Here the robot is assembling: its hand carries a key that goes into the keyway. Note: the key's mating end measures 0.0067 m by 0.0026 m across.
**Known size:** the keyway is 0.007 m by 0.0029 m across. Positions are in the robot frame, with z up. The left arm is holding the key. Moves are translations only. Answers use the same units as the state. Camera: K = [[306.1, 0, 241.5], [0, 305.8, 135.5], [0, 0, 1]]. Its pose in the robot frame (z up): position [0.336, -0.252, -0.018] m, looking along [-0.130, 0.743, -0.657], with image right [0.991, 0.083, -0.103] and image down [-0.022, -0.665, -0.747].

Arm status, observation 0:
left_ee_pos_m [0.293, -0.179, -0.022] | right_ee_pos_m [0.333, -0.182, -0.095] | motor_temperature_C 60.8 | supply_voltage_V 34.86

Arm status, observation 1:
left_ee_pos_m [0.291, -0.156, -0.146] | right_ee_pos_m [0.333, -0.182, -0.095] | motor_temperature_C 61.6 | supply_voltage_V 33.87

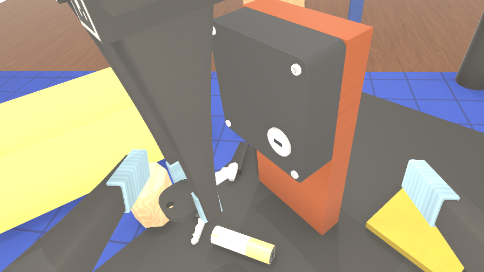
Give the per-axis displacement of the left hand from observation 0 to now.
[-0.002, 0.023, -0.124]
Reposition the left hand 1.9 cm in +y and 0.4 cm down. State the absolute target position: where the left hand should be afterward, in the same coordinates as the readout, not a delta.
[0.291, -0.137, -0.150]
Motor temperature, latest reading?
61.6 C
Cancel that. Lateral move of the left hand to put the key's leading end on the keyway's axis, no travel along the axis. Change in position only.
[0.002, -0.002, 0.000]
